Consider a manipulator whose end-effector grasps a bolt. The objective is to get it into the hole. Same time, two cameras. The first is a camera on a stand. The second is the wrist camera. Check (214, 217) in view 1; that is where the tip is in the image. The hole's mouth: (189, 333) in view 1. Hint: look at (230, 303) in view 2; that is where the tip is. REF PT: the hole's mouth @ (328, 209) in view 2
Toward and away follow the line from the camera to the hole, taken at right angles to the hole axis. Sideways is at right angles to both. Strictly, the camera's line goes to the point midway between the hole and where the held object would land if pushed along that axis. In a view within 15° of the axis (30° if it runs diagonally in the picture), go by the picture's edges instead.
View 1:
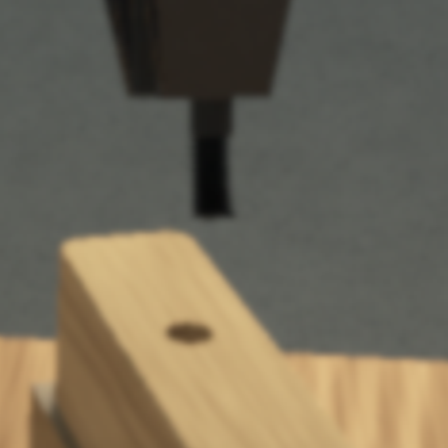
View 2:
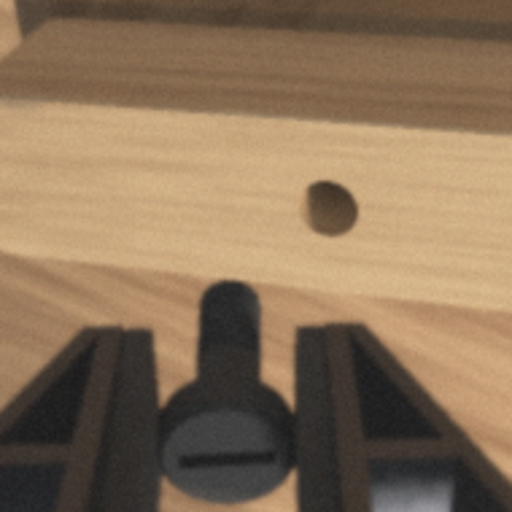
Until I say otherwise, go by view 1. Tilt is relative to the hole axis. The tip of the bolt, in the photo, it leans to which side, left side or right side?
right
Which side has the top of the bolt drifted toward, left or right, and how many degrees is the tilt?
Left, 4°
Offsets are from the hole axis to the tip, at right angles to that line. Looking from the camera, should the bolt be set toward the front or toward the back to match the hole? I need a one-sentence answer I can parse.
It should be set toward the back.
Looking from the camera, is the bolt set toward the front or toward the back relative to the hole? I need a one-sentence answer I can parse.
It is set toward the front.
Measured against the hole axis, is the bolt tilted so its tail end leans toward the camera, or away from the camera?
Away
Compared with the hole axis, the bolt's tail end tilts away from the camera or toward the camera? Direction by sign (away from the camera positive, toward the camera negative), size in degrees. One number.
+17
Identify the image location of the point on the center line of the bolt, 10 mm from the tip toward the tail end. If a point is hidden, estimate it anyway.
(212, 137)
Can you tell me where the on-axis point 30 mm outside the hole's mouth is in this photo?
(199, 111)
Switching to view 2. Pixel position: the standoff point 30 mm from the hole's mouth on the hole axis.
(236, 379)
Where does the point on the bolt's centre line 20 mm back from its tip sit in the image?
(226, 444)
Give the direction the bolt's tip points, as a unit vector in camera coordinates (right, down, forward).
[0.00, -0.67, 0.74]
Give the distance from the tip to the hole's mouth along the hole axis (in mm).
18 mm
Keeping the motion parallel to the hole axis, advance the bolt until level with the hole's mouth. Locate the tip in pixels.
(283, 213)
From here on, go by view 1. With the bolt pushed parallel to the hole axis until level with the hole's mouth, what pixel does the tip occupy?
(207, 348)
